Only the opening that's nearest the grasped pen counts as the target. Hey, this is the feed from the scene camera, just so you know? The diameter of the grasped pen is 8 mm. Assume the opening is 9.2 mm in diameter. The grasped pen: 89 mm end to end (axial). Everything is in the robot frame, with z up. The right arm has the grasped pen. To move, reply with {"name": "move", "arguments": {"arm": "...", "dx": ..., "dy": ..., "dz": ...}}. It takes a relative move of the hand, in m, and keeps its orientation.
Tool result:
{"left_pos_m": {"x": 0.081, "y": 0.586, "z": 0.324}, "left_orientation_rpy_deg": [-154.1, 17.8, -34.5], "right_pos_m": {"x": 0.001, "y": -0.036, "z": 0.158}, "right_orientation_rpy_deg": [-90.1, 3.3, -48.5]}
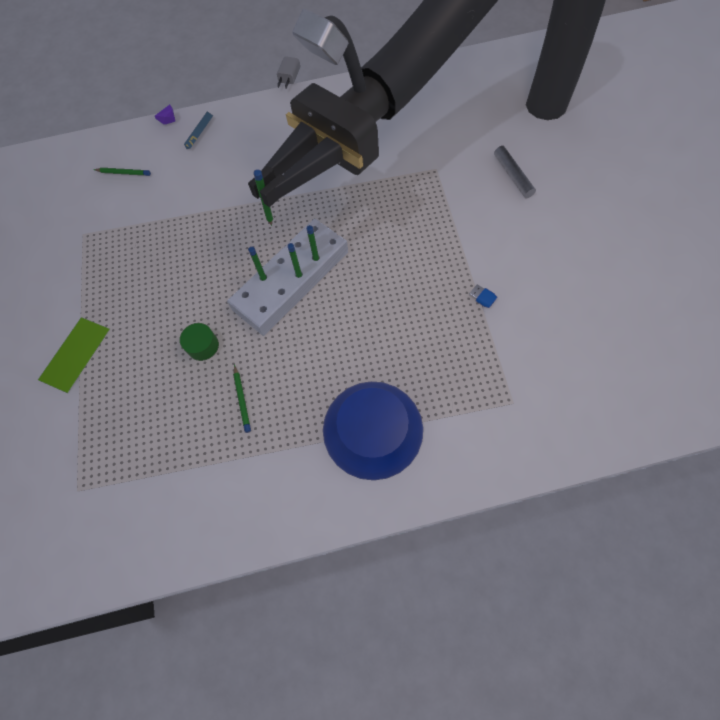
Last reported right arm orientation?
[-90.1, 3.3, -48.5]

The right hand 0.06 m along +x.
{"name": "move", "arguments": {"arm": "right", "dx": 0.060, "dy": 0.000, "dz": 0.000}}
